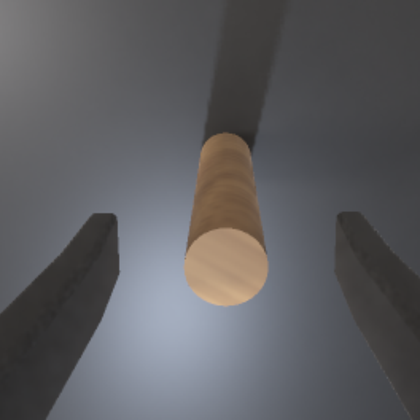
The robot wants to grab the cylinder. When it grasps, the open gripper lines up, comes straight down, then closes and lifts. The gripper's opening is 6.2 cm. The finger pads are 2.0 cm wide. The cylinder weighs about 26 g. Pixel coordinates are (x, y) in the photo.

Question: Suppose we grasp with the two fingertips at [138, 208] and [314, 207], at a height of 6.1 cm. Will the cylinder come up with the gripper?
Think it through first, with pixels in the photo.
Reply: Way in: clear.
The fingers overlap it by 4.2 cm from their tips.
Width at the pads: 2.2 cm
Once gripped, the pads press on it head-on.
Weight: about 26 g
Center of mass: [225, 198], 0.1 cm horizontally from the middle of where it's gripped
The pads can hold that.
Answer: Yes.
